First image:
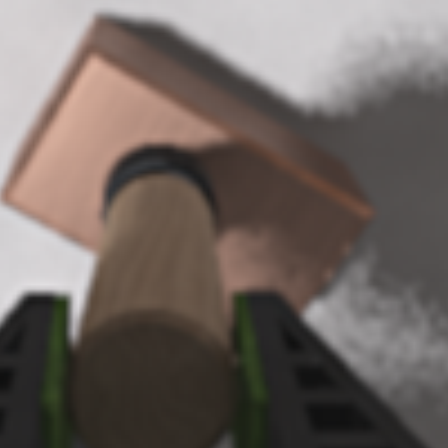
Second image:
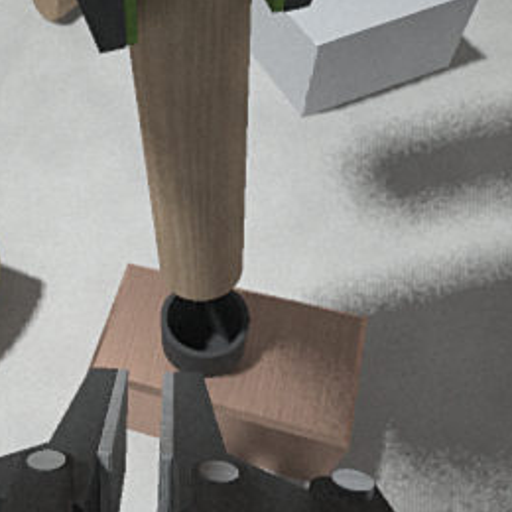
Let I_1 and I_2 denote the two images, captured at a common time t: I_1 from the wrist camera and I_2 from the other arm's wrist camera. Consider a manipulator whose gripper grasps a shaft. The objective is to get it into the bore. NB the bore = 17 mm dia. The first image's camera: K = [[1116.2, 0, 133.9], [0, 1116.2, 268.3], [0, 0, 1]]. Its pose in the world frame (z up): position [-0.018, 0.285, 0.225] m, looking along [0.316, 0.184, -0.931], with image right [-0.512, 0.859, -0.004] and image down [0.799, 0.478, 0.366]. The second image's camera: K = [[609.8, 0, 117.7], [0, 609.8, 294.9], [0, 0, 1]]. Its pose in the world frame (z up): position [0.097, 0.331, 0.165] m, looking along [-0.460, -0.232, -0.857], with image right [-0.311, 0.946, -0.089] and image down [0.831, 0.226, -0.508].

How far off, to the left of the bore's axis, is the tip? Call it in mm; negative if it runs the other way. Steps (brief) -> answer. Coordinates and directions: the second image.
Tip at [201, 270], bore at [204, 317]
Gap along the axis ≈ 14.5 mm
Pushed straight in, it lands at [199, 305]
Its miss has a component of 5.9 px to the left
Scale that way ≈ 4.52 px/mm
Offset = 5.9 / 4.52 = 1.3 mm
So: 1.3

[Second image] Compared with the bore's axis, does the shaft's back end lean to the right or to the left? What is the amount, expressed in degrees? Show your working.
Tip at [201, 270]
50 mm back along its center line: [189, 46]
If it were straight, that would be at [211, 68]
The difference has a component of 24.6 px to the left
At about 7.35 px/mm, that's 24.6 / 7.35 = 3.3 mm
Its back end leans asin(3.3 / 50) = 4° that way, so its tip points to the right
So: left, 4 degrees

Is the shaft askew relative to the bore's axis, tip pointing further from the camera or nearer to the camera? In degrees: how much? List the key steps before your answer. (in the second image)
If it were straight, the shaft would be seen about 33° from end-on
It's seen about 39° from end-on
Its back end leans 39 - 33 = 6° further from the camera, so its tip points nearer to the camera
So: nearer, 6 degrees

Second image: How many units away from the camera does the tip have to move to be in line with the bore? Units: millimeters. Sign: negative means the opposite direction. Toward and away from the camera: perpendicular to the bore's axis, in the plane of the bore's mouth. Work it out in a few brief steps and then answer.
The second image: tip at [201, 270], bore at [204, 317]
The first image: tip at [159, 225], bore at [159, 216]
Let g be the gap along the axis, d the offset away from the second image's camera, and s the offset to the right in the second image
s ≈ -1.3 mm
In the second image it looks 9.5 mm out along the axis: 0.48 g + 0.88 d + 0.01 s = 9.5
In the first image it looks 1.6 mm out along the axis: 0.32 g - 0.87 d + 0.37 s = 1.6
Solving: g = 14.5 mm, d = 2.9 mm
So: -2.9
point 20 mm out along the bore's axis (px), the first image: [161, 257]
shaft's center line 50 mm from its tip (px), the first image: [154, 321]
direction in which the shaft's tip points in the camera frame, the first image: [0.03, -0.26, 0.97]
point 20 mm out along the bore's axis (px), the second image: [208, 268]
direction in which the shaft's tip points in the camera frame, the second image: [0.14, 0.59, 0.79]
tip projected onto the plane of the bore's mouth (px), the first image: [158, 197]

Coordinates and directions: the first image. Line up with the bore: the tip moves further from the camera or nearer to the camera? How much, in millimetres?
further, 3.3 mm

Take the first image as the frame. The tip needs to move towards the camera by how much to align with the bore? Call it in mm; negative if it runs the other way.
-3.3
